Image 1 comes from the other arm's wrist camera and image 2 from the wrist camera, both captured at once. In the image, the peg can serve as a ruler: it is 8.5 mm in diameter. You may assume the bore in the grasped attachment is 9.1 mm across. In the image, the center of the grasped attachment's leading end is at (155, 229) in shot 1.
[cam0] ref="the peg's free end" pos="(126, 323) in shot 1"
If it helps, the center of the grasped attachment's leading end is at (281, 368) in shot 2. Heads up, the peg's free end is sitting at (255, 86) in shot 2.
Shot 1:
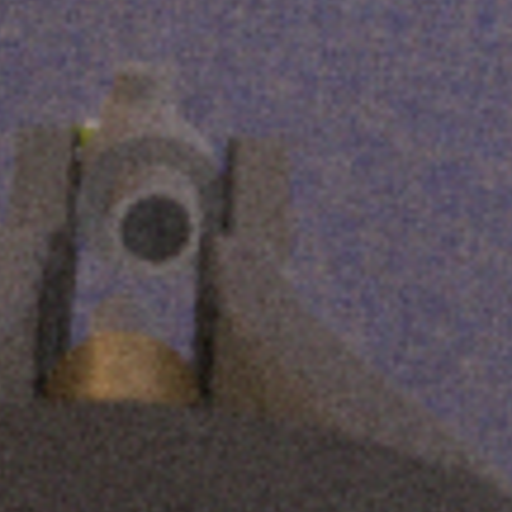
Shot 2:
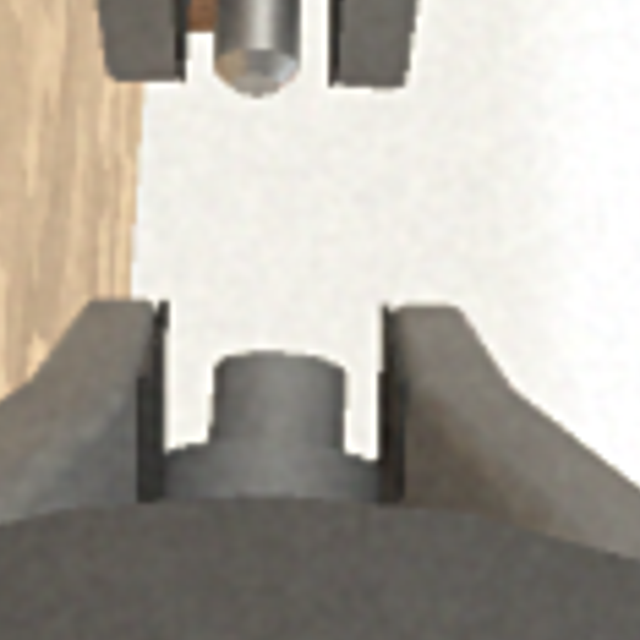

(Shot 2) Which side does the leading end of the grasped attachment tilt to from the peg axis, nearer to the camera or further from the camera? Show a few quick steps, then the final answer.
If it were straight, the grasped attachment would be seen about 70° from end-on
It's seen about 75° from end-on
Its rear end leans 75 - 70 = 5° further from the camera, so its leading end points nearer to the camera
=> nearer

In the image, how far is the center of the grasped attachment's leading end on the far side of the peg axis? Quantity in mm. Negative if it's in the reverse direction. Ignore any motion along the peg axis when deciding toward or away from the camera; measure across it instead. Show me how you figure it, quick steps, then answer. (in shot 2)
Shot 2: leading end at (281, 368), peg at (255, 86)
Shot 1: leading end at (155, 229), peg at (126, 323)
Let g be the gap along the axis, d the offset away from shot 2's camera, and s the offset to the right in shot 2
s ≈ 3.2 mm
In shot 2 it looks 26.3 mm out along the axis: 0.88 g + 0.47 d = 26.3
In shot 1 it looks 12.2 mm out along the axis: 0.28 g + 0.96 d = 12.2
Solving: g = 27.4 mm, d = 4.7 mm
=> 4.7

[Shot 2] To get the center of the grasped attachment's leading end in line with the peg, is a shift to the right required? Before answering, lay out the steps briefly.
Leading end at (281, 368), peg at (255, 86)
Gap along the axis ≈ 27.2 mm
Pushed straight on, it lands at (287, 109)
Its miss has a component of 32.6 px to the right
Scale that way ≈ 10.17 px/mm
Offset = 32.6 / 10.17 = 3.2 mm
=> no

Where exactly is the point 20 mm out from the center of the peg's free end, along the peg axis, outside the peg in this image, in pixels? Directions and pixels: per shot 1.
(128, 279)

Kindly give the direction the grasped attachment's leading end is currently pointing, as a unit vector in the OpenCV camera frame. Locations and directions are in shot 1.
[0.11, 0.23, -0.97]

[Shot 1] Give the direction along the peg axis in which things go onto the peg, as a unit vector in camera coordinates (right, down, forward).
[0.06, 0.15, -0.99]

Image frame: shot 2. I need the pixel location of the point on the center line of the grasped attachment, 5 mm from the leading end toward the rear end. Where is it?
(277, 420)

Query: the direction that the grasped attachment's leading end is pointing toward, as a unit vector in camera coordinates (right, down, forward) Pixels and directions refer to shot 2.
[0.05, -0.93, 0.37]

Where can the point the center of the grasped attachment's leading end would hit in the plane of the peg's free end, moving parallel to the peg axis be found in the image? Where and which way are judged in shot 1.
(156, 283)

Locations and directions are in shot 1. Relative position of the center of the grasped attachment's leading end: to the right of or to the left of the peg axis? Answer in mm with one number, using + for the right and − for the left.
3.3

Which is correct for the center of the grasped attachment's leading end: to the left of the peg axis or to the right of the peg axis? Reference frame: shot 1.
right
